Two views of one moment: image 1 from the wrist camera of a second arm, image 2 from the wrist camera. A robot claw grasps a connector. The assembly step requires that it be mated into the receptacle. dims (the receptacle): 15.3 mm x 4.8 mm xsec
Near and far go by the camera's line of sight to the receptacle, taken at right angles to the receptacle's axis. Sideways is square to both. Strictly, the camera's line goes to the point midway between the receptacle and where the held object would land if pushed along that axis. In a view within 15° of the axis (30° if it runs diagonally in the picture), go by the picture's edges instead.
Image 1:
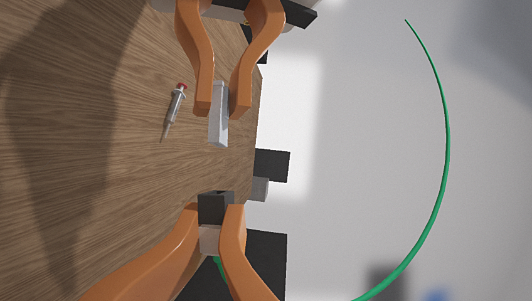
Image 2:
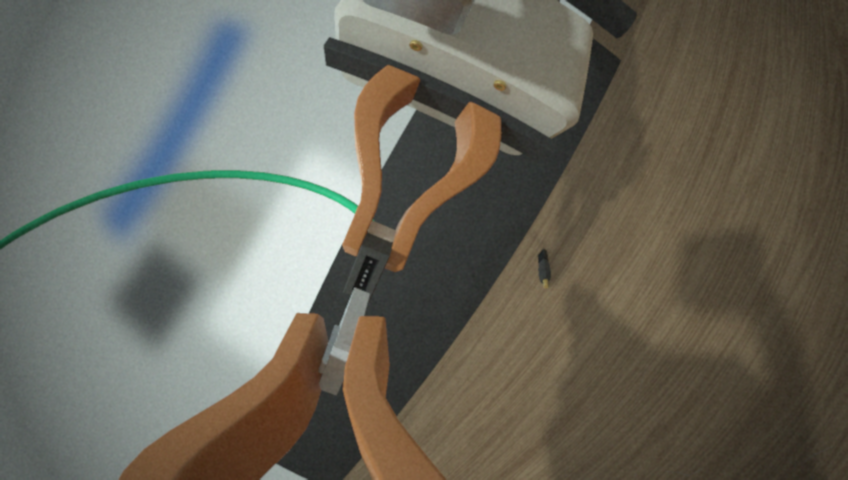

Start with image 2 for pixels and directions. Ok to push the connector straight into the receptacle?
Yes. It's lined up and straight, so slide it straight in.

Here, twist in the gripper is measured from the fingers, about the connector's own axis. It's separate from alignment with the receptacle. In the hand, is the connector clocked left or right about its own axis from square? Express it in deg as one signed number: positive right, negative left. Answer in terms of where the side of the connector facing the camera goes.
24
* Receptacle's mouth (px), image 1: (217, 192)
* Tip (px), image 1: (218, 145)
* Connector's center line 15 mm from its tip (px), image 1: (219, 110)
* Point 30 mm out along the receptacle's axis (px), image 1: (219, 119)
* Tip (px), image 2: (354, 309)
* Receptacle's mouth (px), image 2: (365, 275)
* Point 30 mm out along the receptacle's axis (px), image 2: (346, 333)
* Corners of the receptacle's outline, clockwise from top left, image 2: (366, 254), (379, 260), (364, 295), (351, 290)
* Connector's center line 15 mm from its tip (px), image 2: (343, 344)
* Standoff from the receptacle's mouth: 19.1 mm
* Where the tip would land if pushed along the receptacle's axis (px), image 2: (364, 276)
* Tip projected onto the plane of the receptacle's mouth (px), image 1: (217, 192)

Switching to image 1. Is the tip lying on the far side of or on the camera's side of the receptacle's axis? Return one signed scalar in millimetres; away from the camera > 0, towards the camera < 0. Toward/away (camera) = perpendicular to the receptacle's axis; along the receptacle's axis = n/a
0.1
